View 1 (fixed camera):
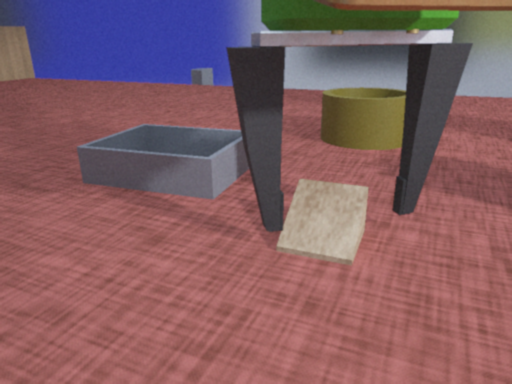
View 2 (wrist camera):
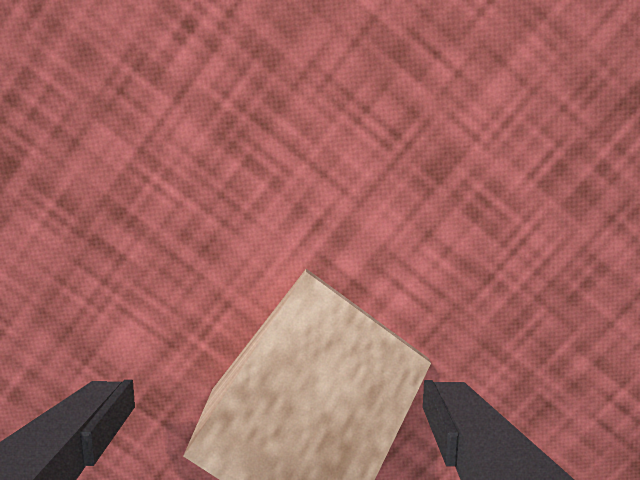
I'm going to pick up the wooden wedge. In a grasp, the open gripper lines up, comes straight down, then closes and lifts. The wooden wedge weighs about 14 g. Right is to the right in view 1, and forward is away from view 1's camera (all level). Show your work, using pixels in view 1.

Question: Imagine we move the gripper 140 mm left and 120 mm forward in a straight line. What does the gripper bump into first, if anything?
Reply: Path of the gripper's tip: [340, 220] to [139, 159]
Height above the table: 11 mm to 11 mm
After 124 mm, a finger hits the tray at [231, 146].
Answer: The tray
